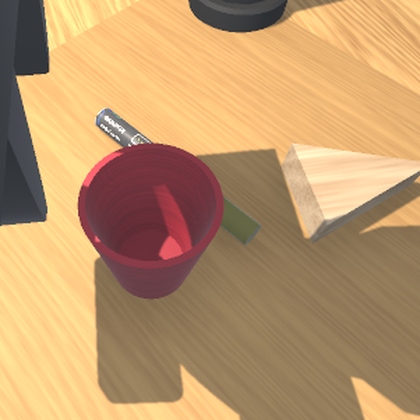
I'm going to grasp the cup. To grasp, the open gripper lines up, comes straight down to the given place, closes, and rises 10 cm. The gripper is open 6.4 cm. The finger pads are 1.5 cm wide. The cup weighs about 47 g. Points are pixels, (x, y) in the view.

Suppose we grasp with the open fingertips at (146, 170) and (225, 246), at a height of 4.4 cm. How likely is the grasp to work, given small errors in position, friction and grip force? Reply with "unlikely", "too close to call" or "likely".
too close to call
